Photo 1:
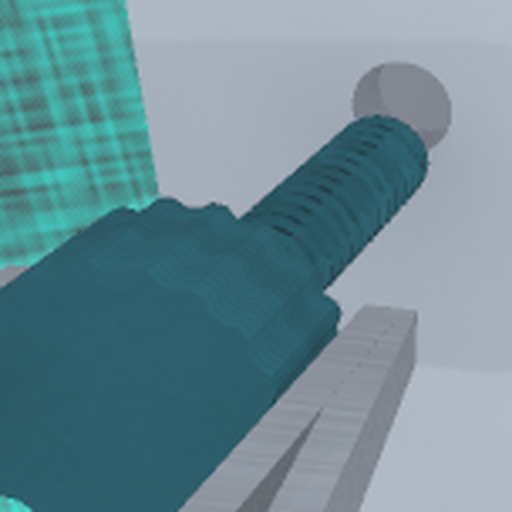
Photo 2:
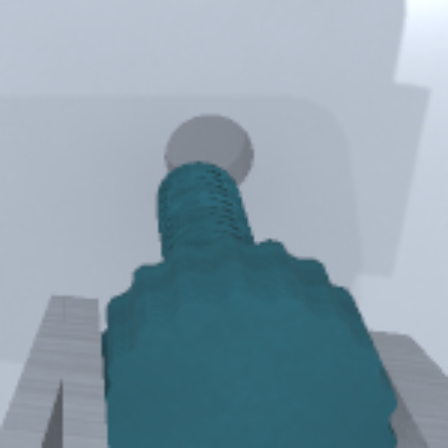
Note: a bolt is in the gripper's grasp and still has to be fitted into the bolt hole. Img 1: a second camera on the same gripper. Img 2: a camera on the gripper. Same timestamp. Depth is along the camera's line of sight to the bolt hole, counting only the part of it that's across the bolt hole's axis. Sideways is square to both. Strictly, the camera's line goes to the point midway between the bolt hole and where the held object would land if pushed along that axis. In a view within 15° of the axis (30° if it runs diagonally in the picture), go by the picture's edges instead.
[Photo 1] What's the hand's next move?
Shift the bolt 1.9 mm toward the top of the picture and 3.3 mm toward the viewer. Then slide it straight in.
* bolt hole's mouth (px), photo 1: (402, 108)
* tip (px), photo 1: (384, 156)
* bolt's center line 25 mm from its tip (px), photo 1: (166, 368)
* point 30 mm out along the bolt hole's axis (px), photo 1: (142, 348)
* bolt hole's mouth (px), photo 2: (209, 156)
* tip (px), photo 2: (197, 198)
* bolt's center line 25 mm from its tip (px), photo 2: (236, 386)
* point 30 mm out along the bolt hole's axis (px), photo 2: (278, 368)
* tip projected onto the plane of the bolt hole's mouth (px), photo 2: (195, 191)
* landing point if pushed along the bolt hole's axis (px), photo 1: (392, 148)
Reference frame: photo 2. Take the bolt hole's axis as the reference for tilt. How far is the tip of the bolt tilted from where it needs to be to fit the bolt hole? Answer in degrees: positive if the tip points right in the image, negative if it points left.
+2°
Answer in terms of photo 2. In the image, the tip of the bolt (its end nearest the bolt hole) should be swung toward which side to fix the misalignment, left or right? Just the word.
left
